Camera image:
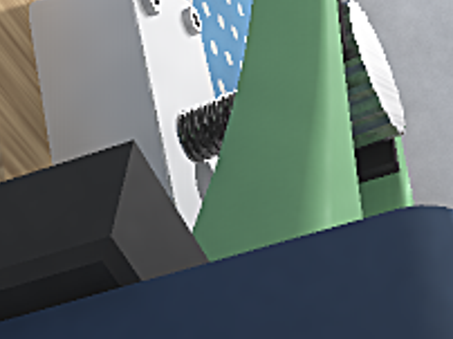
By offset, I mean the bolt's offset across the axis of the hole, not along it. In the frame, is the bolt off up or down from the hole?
up

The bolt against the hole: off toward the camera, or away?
toward the camera

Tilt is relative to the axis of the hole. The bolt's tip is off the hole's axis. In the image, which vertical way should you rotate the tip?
Up

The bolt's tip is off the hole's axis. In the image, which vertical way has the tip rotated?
Down

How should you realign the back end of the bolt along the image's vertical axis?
Tilt it down
